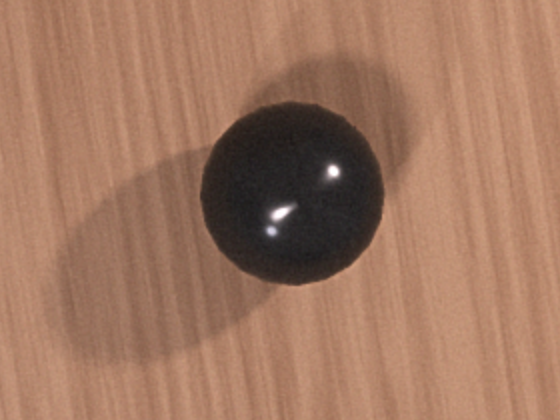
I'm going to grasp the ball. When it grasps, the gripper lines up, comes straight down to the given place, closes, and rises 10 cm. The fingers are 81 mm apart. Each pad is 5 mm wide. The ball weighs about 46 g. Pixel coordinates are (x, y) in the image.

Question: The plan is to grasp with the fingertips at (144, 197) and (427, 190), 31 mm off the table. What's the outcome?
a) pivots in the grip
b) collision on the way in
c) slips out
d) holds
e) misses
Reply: d
